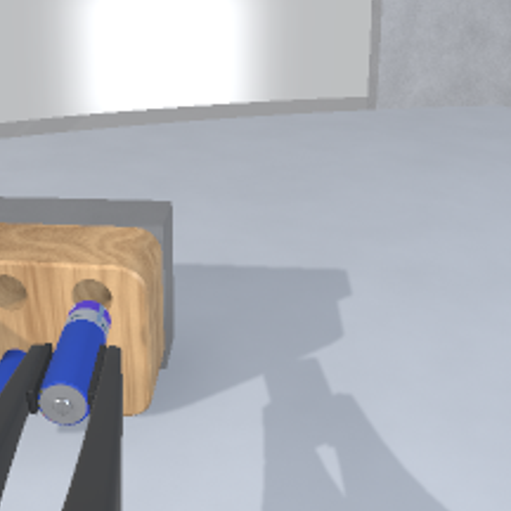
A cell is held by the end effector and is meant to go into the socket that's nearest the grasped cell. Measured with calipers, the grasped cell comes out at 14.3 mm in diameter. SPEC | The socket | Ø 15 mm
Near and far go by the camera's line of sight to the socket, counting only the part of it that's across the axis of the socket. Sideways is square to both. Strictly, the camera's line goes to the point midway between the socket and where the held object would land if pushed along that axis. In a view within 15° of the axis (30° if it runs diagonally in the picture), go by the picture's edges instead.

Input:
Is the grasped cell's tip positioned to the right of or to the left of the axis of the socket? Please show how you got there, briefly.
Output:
Tip at [89, 319], socket at [91, 297]
Gap along the axis ≈ 16.4 mm
Pushed straight in, it lands at [100, 296]
Its miss has a component of 7.0 px right
Scale that way ≈ 2.82 px/mm
Offset = 7.0 / 2.82 = 2.5 mm
So: right

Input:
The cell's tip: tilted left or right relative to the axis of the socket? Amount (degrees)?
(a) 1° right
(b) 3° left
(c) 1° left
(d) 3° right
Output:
b

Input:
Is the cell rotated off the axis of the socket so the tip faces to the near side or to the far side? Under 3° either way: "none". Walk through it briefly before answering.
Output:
If it were straight, the cell would be seen about 34° from end-on
It's seen about 29° from end-on
Its rear end leans 34 - 29 = 5° to the near side, so its tip points to the far side
So: far side
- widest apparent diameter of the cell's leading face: 43 px
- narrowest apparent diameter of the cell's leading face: 37 px
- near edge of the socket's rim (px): [99, 281]
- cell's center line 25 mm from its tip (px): [77, 357]
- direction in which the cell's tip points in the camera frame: [0.02, -0.34, 0.94]
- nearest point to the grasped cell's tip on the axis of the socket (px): [80, 321]
